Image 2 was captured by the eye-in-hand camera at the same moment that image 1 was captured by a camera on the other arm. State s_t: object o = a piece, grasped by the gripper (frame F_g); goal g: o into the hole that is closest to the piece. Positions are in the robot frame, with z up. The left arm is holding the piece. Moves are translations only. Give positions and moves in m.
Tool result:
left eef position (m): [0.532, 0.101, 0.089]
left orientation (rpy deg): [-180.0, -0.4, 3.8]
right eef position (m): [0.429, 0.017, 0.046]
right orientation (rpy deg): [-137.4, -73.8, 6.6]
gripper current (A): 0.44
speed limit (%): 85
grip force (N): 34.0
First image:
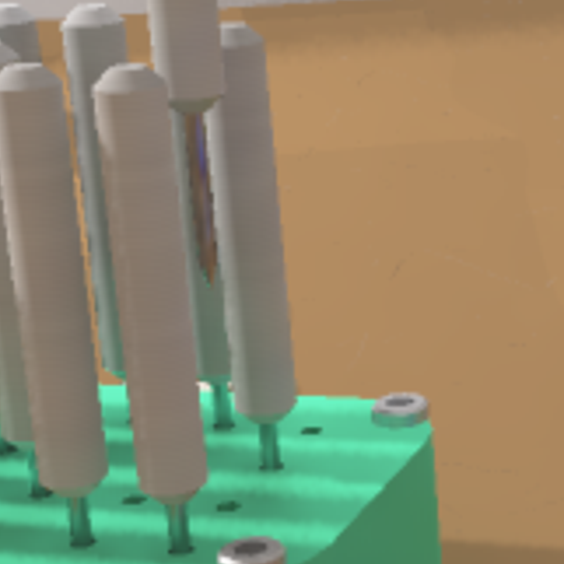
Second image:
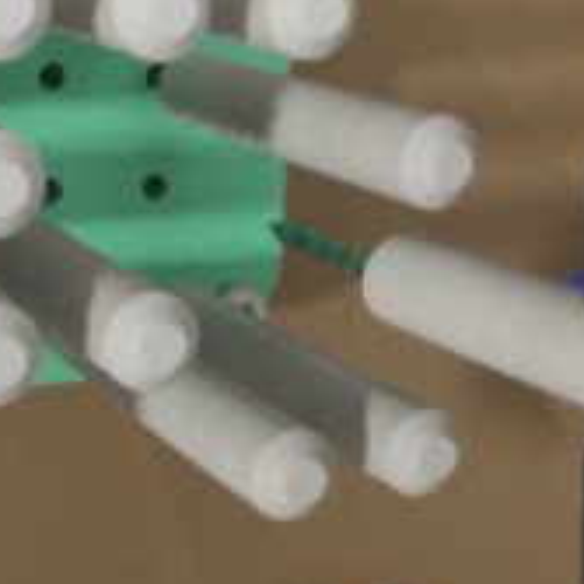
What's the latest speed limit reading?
85%
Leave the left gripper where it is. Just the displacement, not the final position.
[0.000, 0.000, 0.000]
